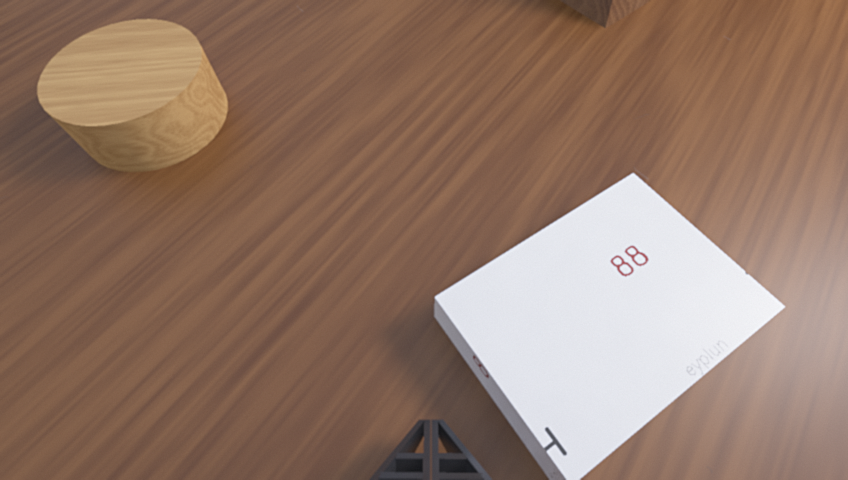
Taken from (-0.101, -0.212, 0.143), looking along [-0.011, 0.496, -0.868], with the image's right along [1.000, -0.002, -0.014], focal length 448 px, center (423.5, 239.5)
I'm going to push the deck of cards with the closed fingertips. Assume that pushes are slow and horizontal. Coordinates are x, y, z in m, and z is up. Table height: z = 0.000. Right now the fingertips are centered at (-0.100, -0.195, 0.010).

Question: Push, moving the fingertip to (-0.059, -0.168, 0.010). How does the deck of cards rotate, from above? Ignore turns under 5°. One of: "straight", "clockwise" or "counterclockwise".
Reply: straight

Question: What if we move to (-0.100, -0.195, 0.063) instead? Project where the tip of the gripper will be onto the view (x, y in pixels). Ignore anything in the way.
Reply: (431, 385)

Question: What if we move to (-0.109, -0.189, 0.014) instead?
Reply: (397, 401)
